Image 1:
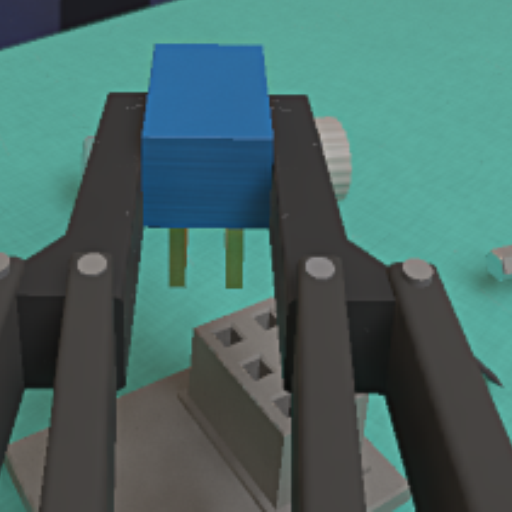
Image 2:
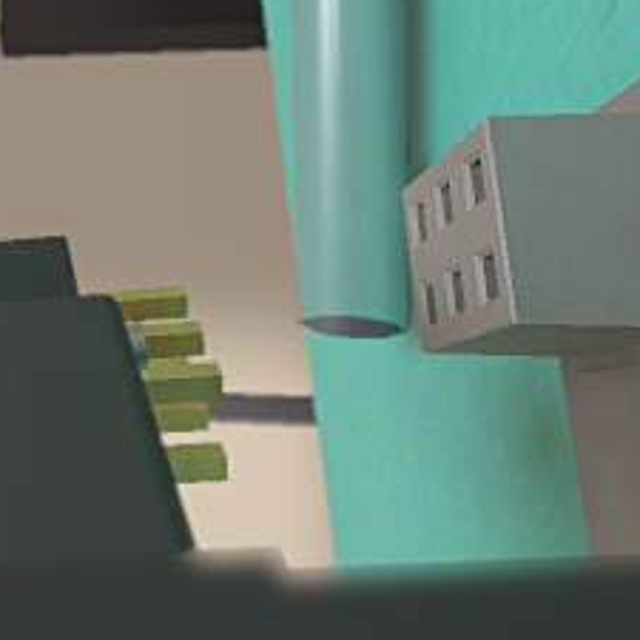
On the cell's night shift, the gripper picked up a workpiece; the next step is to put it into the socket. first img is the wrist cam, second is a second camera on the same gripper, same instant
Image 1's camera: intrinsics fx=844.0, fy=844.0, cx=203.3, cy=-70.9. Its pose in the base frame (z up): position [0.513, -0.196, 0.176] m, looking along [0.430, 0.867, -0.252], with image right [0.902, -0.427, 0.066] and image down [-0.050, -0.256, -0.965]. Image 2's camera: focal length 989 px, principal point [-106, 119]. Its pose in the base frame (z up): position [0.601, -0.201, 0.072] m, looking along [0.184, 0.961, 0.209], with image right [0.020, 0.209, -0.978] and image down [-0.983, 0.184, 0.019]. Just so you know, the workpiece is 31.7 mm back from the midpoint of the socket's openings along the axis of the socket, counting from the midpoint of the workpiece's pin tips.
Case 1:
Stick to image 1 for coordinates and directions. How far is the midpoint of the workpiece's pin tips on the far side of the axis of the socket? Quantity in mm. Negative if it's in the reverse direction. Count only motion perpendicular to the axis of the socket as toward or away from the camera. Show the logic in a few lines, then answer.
Image 1: leading end at [206, 242], socket at [277, 357]
Image 2: leading end at [203, 375], socket at [448, 246]
Let g be the gap along the axis, d the offset away from image 1's camera, and s the offset to the right in image 1
s ≈ -19.0 mm
In image 1 it looks 20.6 mm out along the axis: 0.76 g + 0.65 d + 0.04 s = 20.6
In image 2 it looks 31.9 mm out along the axis: 0.96 g + 0.26 d - 0.14 s = 31.9
Solving: g = 31.5 mm, d = -4.0 mm
So: -4.0
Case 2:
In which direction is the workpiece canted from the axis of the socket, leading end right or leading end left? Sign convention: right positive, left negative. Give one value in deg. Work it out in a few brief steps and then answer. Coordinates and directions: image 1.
Leading end at [206, 242]
30 mm back along its center line: [207, 130]
If it were straight, that would be at [215, 122]
The difference has a component of 6.3 px left
At about 4.62 px/mm, that's 6.3 / 4.62 = 1.4 mm
Its tail end leans asin(1.4 / 30) = 3° that way, so its leading end points right
So: +3
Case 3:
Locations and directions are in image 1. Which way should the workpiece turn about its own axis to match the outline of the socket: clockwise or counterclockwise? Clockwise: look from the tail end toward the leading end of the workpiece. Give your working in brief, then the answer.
Across its leading end, its midline runs from [171, 242] to [240, 243]
Matched to the socket, that would run from [176, 255] to [234, 230]
So it's rolled about 33° clockwise
So: Counterclockwise
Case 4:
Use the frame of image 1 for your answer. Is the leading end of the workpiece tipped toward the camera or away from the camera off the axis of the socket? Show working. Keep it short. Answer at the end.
If it were straight, the workpiece would be seen about 55° from end-on
It's seen about 49° from end-on
Its tail end leans 55 - 49 = 6° toward the camera, so its leading end points away from the camera
So: Away
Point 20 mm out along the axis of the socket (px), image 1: [285, 285]
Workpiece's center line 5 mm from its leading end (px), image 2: [168, 378]
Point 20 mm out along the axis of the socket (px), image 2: [291, 245]
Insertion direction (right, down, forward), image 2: [0.98, -0.02, -0.21]
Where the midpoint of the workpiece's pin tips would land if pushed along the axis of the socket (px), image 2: [444, 383]
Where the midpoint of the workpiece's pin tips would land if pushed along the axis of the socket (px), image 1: [197, 359]
